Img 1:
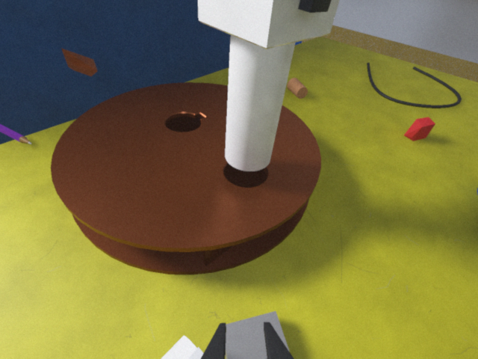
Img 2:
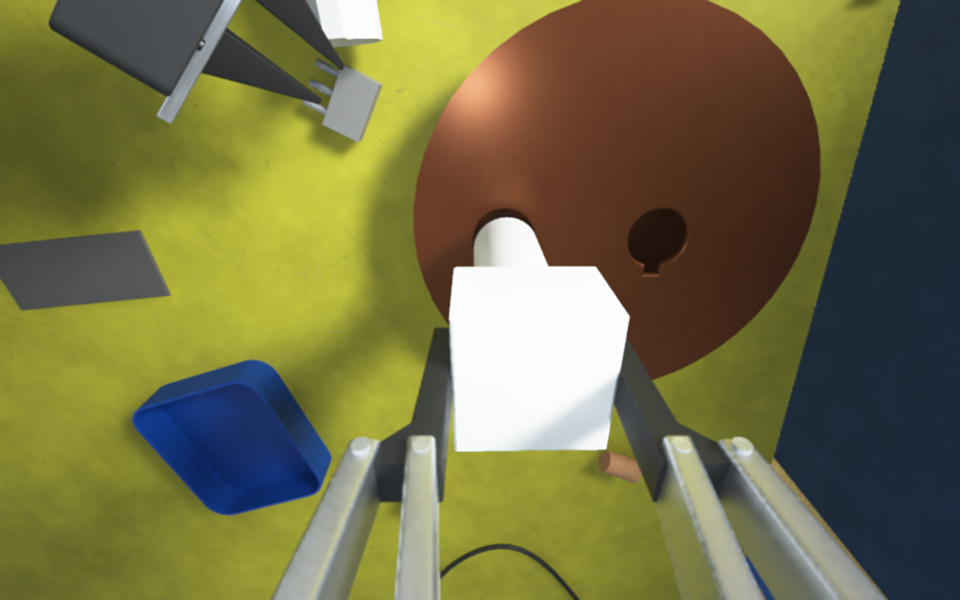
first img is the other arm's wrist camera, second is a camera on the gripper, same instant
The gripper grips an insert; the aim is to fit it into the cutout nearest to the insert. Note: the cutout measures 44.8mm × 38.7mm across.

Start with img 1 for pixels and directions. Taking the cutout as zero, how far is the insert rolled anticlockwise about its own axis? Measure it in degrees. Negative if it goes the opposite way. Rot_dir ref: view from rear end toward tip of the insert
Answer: 0.0
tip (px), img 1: (247, 155)
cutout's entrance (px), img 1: (245, 171)
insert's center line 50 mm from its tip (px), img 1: (255, 100)
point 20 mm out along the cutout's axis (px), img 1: (248, 153)
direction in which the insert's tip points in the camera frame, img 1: [-0.07, 0.71, 0.70]
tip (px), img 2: (505, 248)
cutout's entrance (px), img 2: (503, 239)
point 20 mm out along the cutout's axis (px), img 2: (505, 250)
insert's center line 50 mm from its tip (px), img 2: (512, 282)
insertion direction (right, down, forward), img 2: [-0.01, -0.45, 0.89]
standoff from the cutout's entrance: 17.3 mm
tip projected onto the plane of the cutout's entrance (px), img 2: (503, 239)
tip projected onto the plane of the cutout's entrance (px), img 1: (245, 171)
